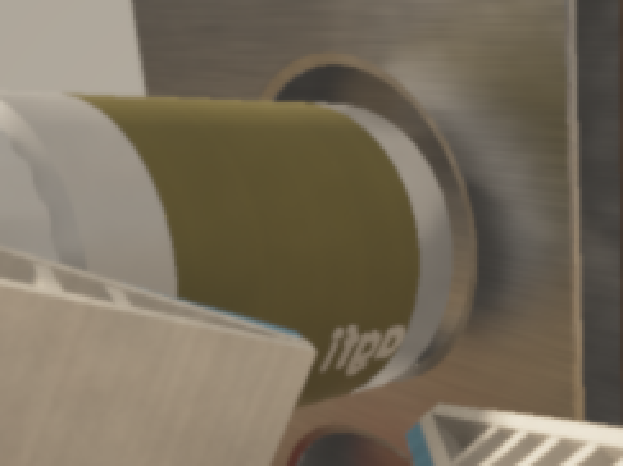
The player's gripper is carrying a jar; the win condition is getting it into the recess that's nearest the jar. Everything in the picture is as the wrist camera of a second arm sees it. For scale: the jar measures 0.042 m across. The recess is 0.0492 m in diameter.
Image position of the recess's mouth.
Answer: (347, 223)

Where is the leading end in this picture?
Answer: (343, 248)

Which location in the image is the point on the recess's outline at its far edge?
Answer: (262, 253)

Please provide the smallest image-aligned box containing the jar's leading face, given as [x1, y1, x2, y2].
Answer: [253, 119, 448, 373]

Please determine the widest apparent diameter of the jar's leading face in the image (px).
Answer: 255

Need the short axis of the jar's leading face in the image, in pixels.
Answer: 193

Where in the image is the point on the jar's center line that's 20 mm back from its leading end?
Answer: (246, 259)

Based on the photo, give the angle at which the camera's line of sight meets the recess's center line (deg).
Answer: 50.1

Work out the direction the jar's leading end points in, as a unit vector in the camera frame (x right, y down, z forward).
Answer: [0.67, -0.10, 0.73]

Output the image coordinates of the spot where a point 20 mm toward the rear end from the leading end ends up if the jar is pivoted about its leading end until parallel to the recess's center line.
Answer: (236, 286)

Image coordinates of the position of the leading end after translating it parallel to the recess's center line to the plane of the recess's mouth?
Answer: (377, 236)

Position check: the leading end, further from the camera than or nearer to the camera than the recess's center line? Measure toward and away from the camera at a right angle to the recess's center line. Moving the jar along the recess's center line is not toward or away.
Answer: nearer

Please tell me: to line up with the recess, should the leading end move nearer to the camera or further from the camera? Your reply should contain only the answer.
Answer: further

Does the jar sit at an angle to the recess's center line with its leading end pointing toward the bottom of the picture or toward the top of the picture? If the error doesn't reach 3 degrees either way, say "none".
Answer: down

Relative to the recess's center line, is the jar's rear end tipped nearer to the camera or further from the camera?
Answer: nearer

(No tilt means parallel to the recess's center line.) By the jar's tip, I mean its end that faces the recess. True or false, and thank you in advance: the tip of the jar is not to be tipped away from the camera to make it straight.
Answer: True
